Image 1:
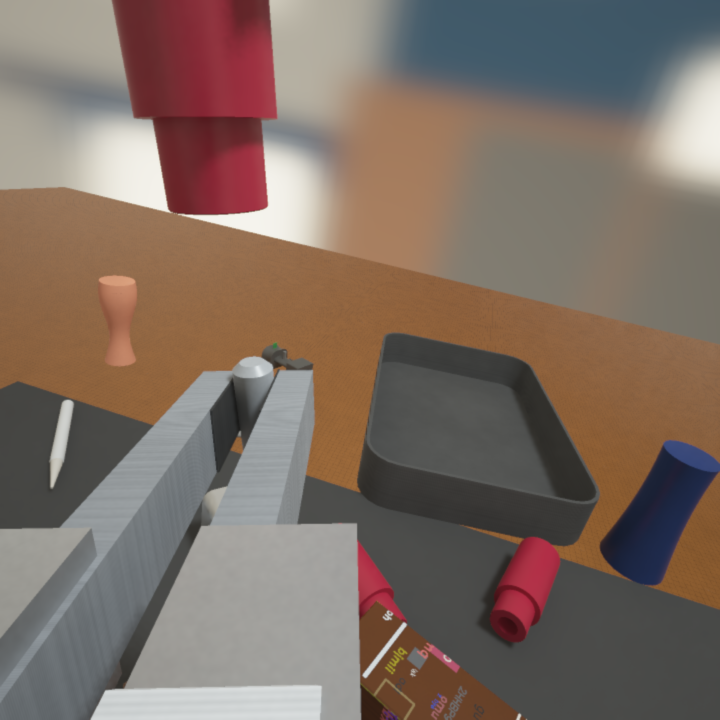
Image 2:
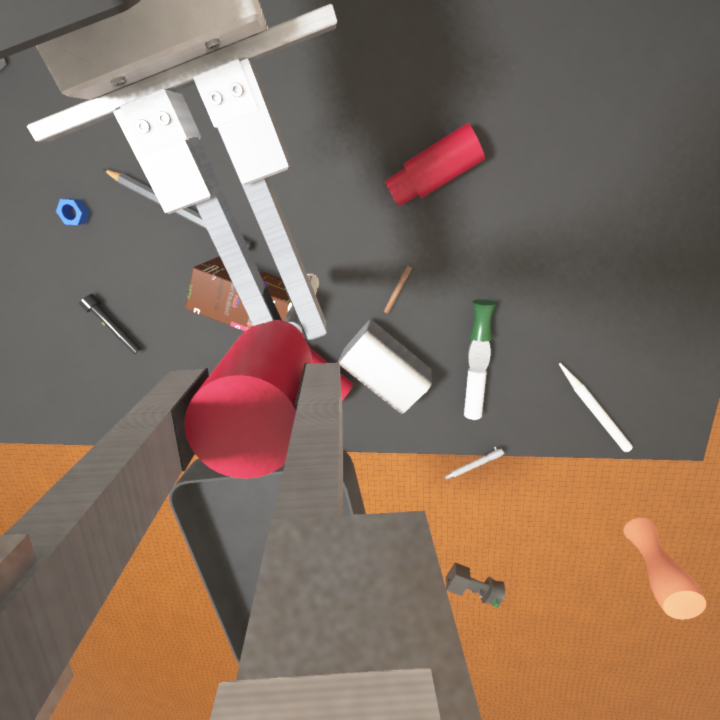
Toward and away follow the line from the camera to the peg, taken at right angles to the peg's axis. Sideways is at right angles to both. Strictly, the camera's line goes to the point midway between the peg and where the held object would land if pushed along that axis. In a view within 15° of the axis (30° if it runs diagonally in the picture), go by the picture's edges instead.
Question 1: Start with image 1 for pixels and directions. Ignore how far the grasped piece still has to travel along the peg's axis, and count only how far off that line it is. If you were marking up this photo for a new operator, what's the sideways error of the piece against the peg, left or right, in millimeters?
Left, 3.1 mm
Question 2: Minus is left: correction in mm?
3.1 mm
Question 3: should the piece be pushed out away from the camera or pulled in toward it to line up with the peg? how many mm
pushed out away from the camera, 4.6 mm
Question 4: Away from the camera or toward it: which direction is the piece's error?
Toward the camera.
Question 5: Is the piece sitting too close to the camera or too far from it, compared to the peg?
Too close
